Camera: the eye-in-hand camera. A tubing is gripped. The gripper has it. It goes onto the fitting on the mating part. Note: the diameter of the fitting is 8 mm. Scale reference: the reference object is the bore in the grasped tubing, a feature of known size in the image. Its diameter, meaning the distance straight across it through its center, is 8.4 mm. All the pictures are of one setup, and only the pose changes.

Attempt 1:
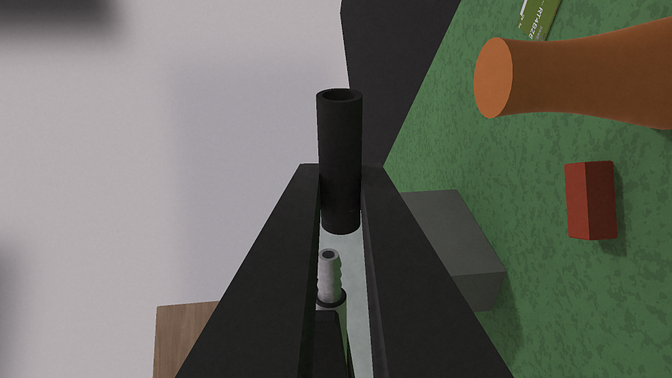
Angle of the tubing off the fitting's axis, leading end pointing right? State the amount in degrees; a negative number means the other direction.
0

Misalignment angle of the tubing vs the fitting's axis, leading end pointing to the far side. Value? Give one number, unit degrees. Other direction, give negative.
2
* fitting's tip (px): (328, 254)
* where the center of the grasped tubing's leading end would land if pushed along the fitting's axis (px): (341, 254)
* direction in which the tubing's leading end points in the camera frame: [0.02, 0.86, 0.51]

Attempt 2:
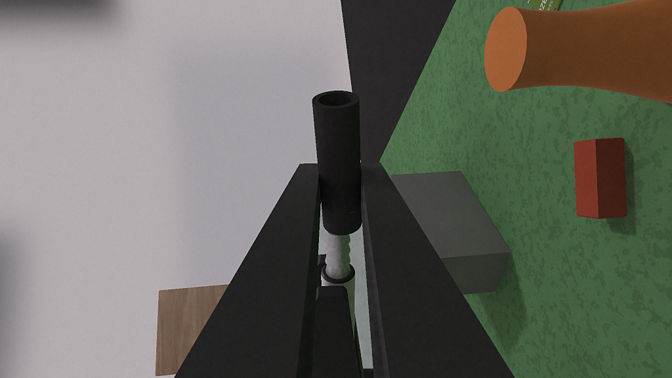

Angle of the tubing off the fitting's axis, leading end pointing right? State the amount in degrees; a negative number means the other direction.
2

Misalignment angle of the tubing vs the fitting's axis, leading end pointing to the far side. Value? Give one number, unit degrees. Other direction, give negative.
4
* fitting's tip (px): (337, 229)
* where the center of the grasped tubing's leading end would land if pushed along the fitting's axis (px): (342, 230)
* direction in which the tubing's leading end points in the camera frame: [0.05, 0.83, 0.56]

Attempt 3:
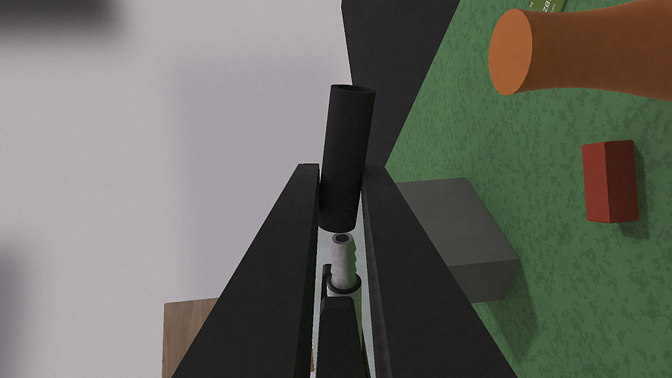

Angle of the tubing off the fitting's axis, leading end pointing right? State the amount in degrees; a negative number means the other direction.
-9

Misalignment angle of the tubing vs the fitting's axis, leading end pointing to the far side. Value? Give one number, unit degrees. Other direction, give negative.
-7
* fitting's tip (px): (342, 238)
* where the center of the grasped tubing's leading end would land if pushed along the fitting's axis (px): (336, 237)
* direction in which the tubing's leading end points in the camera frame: [-0.12, 0.92, 0.38]

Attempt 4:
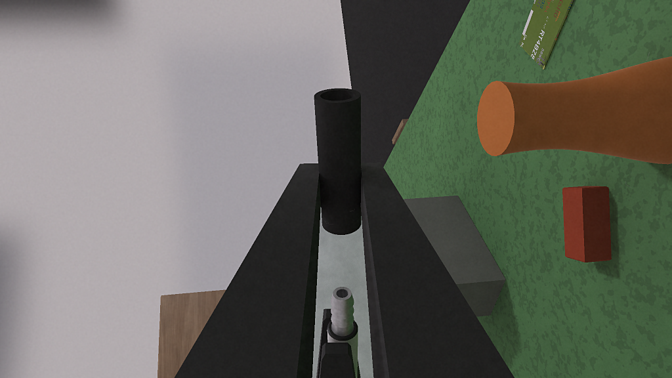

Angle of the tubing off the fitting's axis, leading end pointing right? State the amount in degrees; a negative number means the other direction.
1

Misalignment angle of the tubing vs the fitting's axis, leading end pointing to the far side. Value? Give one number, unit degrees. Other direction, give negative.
0
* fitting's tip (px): (342, 293)
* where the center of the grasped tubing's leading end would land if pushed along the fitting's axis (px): (342, 296)
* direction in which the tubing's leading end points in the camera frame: [0.03, 0.86, 0.51]

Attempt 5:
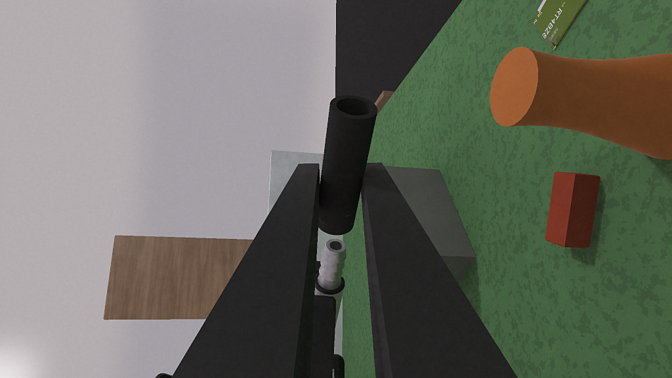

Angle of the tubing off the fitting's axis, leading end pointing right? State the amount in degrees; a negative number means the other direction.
1

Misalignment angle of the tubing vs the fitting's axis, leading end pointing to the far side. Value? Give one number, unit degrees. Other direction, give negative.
4
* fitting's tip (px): (335, 245)
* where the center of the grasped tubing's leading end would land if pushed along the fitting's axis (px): (330, 246)
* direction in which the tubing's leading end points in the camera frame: [-0.12, 0.76, 0.63]
